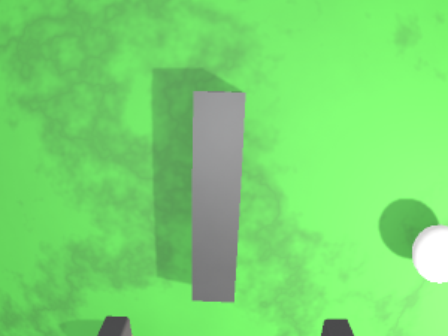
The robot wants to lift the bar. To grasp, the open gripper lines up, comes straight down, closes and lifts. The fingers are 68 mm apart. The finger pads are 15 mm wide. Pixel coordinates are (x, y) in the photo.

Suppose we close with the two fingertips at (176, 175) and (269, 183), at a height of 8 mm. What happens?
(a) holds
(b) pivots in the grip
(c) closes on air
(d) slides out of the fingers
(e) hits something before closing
a
